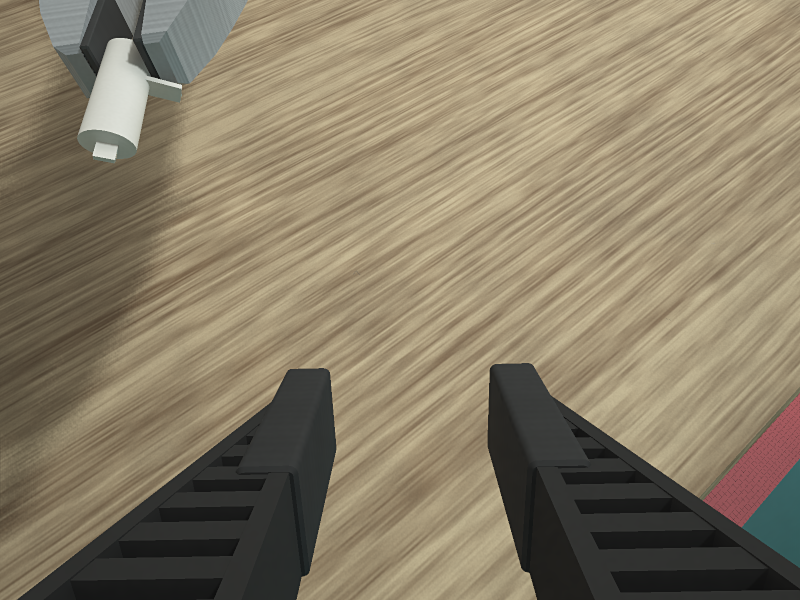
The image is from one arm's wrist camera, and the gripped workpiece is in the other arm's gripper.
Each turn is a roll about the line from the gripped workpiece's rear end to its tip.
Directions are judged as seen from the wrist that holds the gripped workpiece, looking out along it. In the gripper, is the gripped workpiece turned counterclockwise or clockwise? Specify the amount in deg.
counterclockwise, 26.7°
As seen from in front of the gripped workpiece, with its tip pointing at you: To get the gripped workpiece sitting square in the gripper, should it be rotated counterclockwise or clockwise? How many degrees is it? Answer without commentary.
counterclockwise, 26.7°
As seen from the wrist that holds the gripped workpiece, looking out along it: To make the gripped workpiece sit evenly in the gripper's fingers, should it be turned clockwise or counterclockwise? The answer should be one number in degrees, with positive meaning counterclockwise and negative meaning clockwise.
-26.7
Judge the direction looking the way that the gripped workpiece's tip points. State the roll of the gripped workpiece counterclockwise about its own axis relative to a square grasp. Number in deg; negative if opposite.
26.7
